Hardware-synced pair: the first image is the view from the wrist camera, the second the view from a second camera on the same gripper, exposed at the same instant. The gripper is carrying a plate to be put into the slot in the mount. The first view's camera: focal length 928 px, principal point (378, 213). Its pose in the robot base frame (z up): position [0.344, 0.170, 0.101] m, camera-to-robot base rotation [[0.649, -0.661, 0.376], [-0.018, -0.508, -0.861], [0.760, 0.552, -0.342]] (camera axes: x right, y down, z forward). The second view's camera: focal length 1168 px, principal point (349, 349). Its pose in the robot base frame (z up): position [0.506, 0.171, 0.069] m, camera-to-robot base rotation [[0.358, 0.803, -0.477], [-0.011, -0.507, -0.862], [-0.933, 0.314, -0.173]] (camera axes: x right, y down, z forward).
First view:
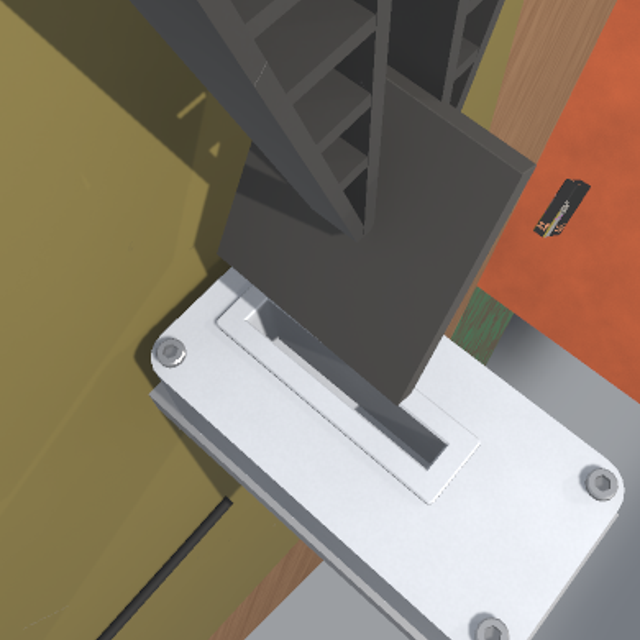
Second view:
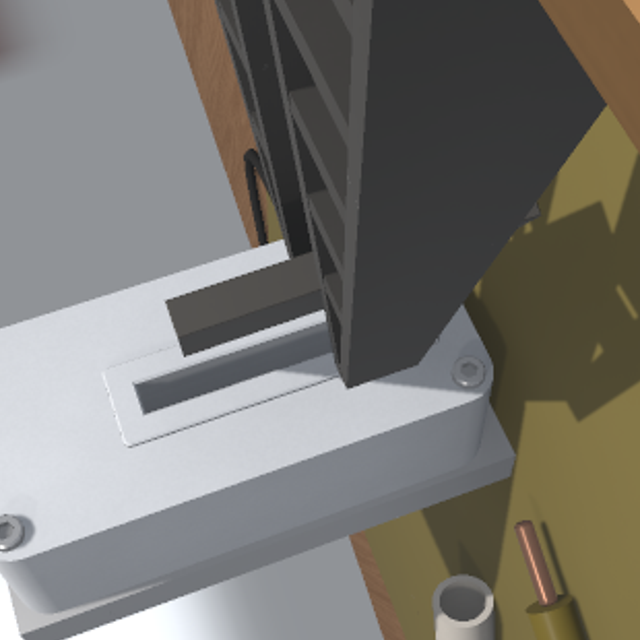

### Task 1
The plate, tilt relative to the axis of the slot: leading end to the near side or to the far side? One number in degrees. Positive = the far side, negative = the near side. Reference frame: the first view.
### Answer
-17
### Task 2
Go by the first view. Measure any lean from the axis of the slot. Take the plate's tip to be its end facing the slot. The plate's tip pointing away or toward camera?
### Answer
toward
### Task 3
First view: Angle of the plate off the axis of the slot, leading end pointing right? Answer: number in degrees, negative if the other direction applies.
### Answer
-24
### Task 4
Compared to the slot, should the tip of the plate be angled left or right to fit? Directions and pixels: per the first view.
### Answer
Right.
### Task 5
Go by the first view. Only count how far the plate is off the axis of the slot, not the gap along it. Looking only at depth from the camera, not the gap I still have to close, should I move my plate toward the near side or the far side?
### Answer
Toward the near side.
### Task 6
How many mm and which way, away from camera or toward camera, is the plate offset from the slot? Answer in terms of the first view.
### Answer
7.6 mm away from the camera.
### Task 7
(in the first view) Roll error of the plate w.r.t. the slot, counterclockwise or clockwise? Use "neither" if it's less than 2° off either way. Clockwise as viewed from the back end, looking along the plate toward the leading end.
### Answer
neither
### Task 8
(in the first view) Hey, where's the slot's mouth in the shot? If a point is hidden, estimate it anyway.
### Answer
(343, 379)
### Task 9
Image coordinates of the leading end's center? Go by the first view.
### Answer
(310, 322)
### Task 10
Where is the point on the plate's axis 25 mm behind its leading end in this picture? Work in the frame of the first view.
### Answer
(346, 235)
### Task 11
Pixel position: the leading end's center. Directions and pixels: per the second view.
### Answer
(313, 298)
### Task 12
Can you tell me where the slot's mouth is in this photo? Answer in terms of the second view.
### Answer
(271, 354)
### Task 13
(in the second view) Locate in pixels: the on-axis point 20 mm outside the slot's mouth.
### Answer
(264, 297)
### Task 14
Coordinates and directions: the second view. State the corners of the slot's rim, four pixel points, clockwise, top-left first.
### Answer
(135, 383), (391, 298), (405, 325), (145, 412)
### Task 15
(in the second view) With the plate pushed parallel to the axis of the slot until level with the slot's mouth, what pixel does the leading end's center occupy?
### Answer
(316, 343)
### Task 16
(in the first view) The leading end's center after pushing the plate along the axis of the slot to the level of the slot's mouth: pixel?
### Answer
(316, 351)
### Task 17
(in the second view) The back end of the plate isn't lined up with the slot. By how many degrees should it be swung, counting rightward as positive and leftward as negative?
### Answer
-5°
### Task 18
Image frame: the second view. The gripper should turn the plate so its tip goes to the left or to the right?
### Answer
So the tip goes to the right.
